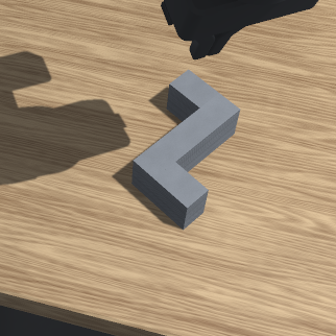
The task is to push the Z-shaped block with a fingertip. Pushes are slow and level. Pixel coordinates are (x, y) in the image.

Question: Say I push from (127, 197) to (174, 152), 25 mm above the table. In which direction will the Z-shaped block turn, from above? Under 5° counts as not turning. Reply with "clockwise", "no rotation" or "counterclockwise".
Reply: no rotation
